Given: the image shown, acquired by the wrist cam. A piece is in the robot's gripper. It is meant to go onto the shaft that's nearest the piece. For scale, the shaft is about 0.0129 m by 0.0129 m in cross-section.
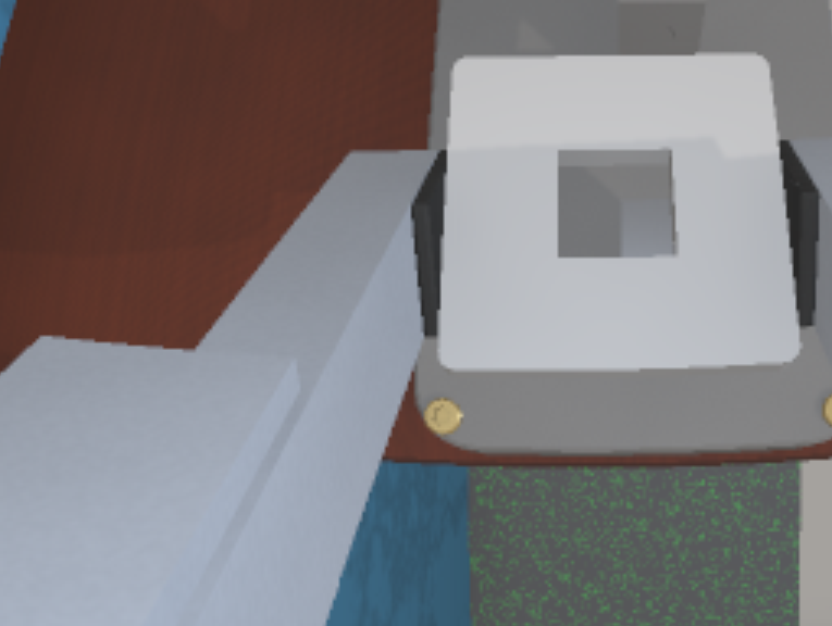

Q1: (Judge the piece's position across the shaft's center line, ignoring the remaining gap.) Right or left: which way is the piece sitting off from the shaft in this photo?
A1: left

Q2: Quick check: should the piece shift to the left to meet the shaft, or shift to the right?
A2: It should shift to the right.

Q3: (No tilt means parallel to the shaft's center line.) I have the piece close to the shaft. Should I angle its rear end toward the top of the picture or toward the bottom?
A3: Bottom

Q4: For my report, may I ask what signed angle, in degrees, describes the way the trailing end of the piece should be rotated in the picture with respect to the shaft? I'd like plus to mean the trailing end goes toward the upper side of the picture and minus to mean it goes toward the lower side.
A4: -5°

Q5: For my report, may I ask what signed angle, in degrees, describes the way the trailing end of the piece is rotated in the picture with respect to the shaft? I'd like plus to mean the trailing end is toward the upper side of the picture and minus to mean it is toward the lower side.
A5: +5°
